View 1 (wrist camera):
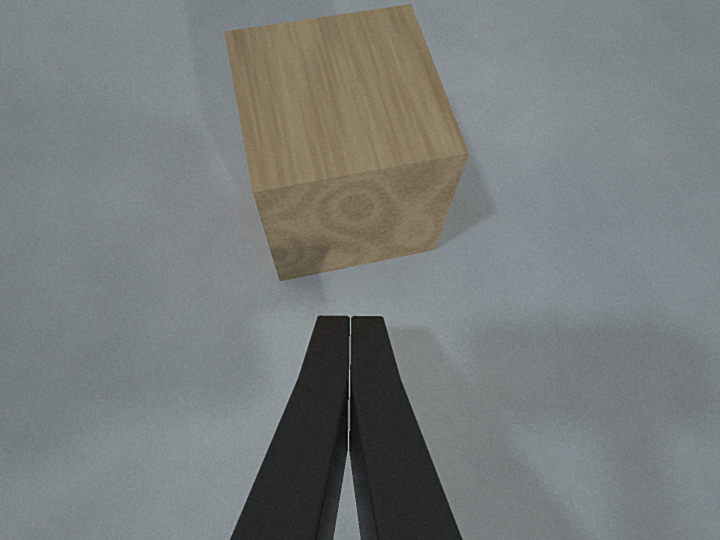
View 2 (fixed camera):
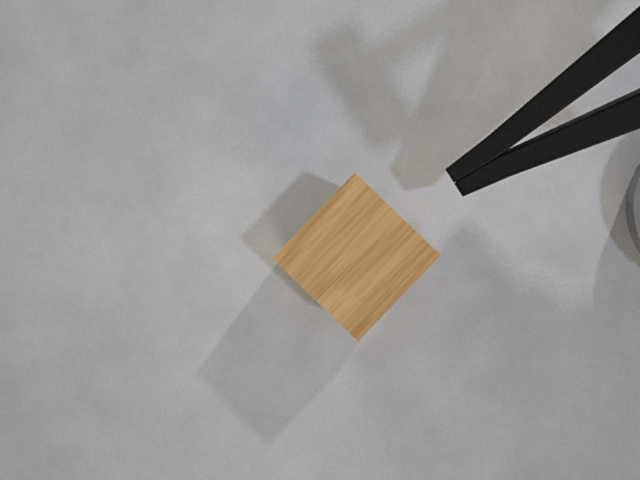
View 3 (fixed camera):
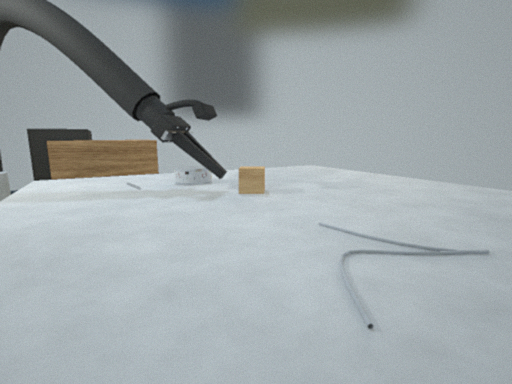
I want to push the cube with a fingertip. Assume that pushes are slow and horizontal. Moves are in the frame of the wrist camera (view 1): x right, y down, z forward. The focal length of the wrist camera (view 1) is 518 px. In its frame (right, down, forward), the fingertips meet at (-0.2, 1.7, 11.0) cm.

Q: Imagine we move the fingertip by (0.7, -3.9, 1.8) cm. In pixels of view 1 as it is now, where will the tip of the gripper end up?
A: (378, 182)

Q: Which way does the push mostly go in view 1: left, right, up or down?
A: up

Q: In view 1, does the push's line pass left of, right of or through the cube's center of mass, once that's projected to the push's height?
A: Right of it

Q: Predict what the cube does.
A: It slides, and turns counterclockwise by about 5° (seen from above).
